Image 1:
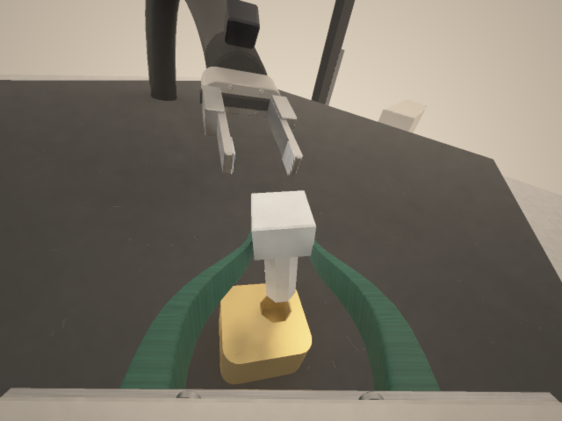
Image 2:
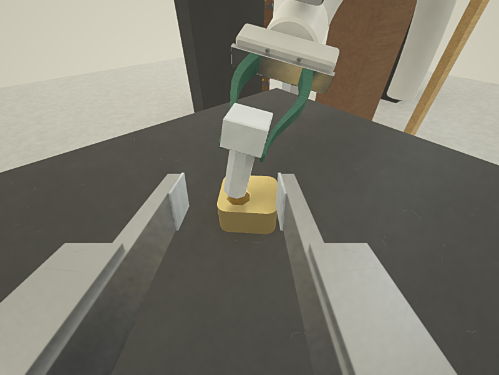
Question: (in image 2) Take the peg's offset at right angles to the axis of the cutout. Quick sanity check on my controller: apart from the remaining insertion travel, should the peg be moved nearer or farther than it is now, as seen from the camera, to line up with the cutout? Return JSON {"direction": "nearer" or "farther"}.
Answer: {"direction": "farther"}

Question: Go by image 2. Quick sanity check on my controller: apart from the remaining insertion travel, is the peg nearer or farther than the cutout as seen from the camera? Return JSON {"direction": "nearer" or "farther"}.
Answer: {"direction": "nearer"}

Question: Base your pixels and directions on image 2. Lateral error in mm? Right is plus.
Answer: -3.3 mm

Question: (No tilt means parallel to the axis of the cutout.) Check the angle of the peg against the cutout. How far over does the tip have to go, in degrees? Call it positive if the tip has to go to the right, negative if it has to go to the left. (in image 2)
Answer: +11°

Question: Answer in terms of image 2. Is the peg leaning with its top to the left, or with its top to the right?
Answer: Top to the right

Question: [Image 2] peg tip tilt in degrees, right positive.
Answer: -11
